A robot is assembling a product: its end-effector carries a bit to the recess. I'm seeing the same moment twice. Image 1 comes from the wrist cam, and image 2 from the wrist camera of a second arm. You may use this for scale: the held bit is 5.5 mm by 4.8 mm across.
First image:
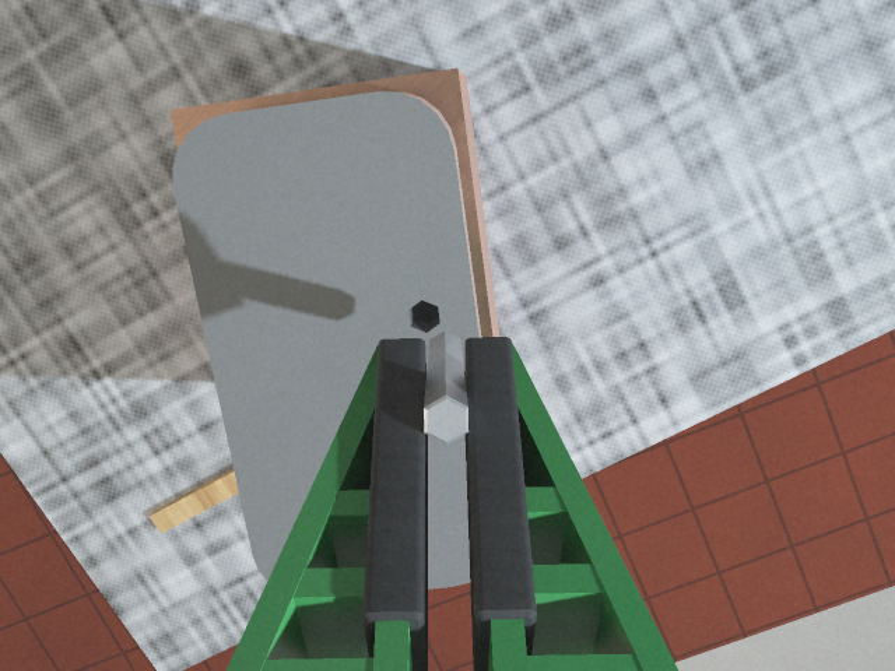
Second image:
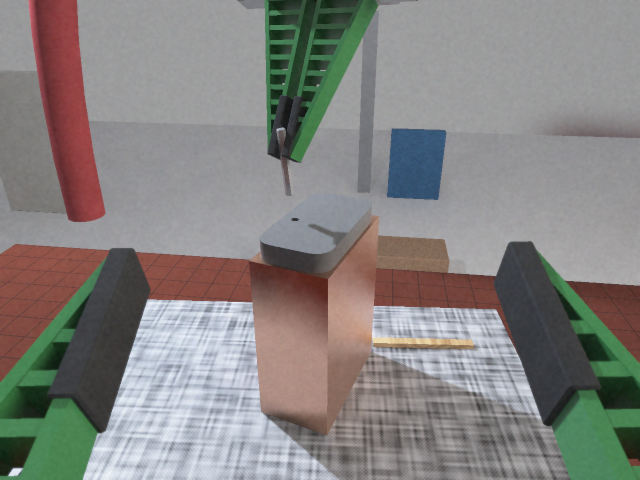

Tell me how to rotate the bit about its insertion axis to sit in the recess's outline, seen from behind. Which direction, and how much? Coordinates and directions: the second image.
Counterclockwise, 7 degrees

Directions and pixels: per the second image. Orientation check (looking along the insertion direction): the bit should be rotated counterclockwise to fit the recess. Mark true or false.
True

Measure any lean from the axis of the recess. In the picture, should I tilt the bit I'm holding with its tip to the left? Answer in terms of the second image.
Yes

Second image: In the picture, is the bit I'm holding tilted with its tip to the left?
No

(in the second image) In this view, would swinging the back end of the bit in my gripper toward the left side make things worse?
Yes

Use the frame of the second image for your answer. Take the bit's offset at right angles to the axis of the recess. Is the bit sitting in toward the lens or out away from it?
out

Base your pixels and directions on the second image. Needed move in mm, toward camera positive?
3.1 mm

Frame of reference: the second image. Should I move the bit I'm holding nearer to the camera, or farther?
I should move it nearer.

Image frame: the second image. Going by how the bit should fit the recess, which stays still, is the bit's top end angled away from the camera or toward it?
The top end is angled 4 degrees toward the camera.

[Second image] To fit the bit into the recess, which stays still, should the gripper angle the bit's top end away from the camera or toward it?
Angle the top end 4 degrees away from the camera.

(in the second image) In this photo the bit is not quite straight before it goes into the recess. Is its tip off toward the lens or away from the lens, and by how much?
Away from the lens, 4°

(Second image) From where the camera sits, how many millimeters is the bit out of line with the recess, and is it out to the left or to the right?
2.9 mm, to the left
